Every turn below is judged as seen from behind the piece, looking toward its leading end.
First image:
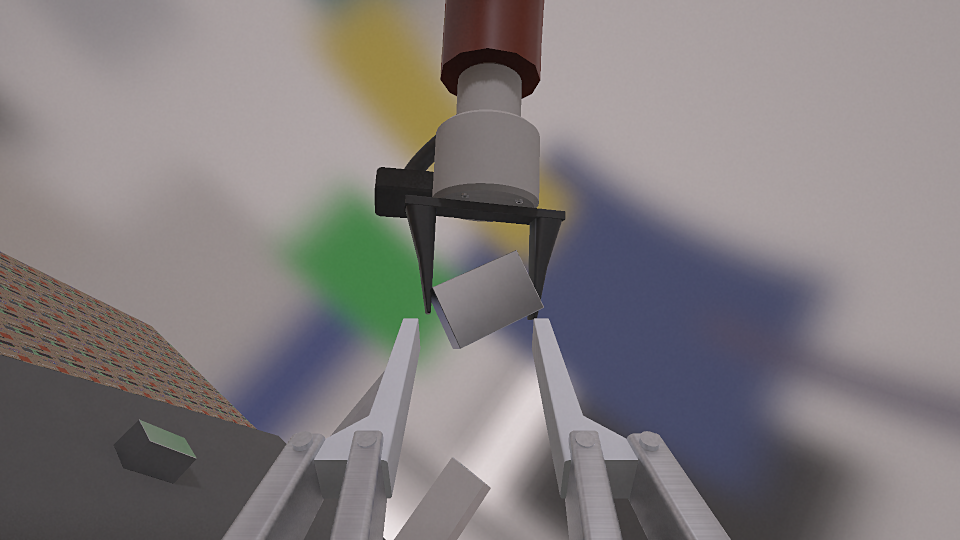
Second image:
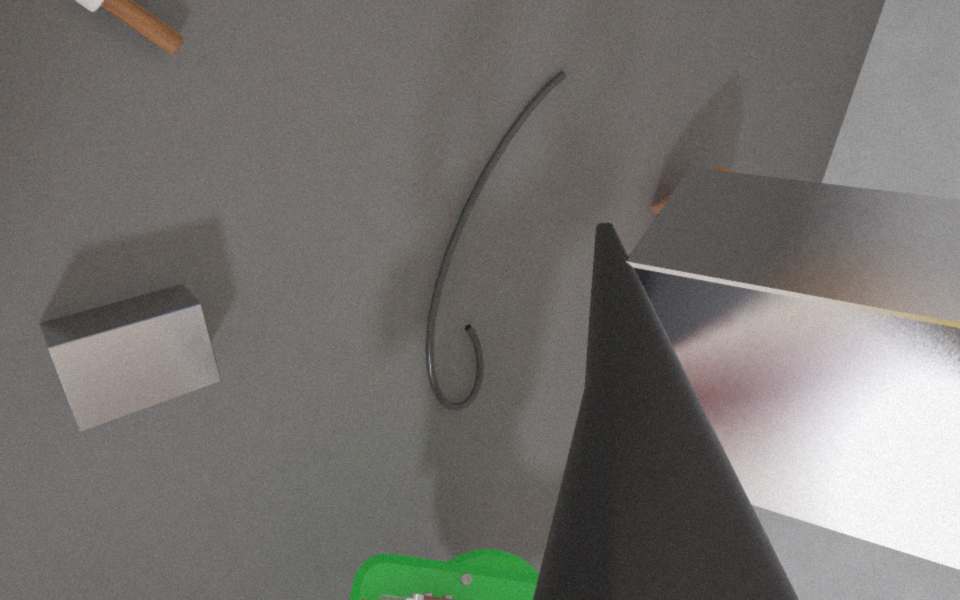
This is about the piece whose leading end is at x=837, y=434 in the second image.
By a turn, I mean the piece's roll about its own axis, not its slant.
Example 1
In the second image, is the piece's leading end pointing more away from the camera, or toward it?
away
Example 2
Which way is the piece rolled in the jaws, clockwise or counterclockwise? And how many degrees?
clockwise, 28°
